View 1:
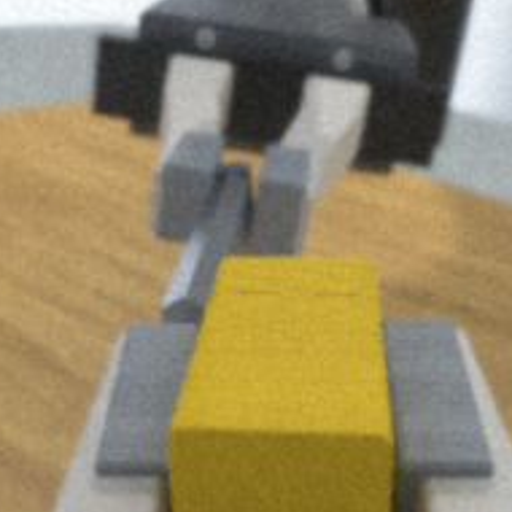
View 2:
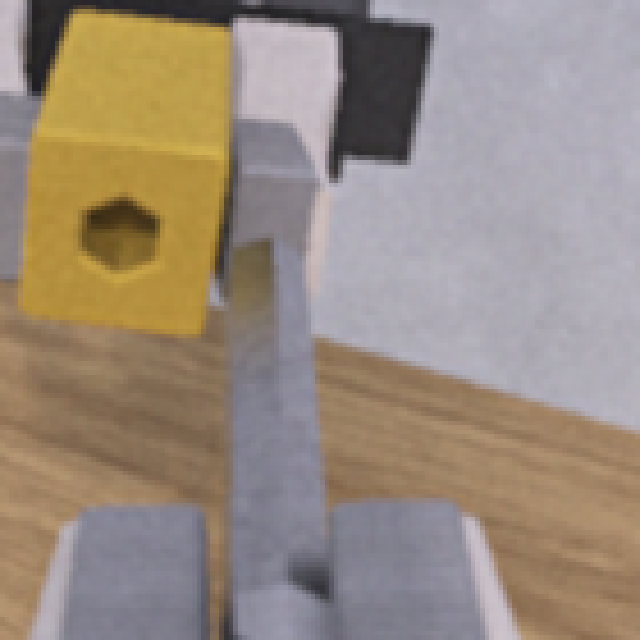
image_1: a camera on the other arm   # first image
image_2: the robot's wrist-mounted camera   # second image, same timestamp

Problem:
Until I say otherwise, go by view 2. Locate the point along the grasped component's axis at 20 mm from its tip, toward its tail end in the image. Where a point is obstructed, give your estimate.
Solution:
[269, 387]
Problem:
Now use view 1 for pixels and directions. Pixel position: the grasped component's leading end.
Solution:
[187, 324]
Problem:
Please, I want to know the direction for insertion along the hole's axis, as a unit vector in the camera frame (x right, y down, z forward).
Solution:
[-0.13, 0.42, -0.90]
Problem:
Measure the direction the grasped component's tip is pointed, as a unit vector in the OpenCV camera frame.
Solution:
[-0.13, 0.42, -0.90]
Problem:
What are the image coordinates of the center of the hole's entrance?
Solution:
[297, 330]
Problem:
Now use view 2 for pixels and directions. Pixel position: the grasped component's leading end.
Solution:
[266, 269]
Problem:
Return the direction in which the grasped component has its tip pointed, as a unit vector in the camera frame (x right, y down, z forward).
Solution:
[0.06, -0.53, 0.84]
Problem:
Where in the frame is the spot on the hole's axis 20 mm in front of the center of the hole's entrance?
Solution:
[102, 351]
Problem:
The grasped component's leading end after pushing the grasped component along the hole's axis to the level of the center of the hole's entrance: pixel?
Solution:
[265, 261]
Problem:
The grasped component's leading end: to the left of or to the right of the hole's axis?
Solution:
Right
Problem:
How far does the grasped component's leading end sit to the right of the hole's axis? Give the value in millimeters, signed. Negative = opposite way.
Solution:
13.0
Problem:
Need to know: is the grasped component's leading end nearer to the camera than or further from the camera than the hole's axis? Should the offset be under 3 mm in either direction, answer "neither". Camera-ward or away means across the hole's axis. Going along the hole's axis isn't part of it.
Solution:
neither
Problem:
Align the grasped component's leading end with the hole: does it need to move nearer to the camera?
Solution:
Yes
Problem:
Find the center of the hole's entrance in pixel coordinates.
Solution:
[120, 239]
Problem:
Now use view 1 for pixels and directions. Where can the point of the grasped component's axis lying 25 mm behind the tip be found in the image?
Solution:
[214, 246]
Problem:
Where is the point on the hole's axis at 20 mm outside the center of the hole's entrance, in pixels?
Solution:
[303, 262]
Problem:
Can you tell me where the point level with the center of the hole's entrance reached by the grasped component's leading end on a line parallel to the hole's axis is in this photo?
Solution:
[185, 330]
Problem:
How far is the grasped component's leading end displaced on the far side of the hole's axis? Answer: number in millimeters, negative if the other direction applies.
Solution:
3.2
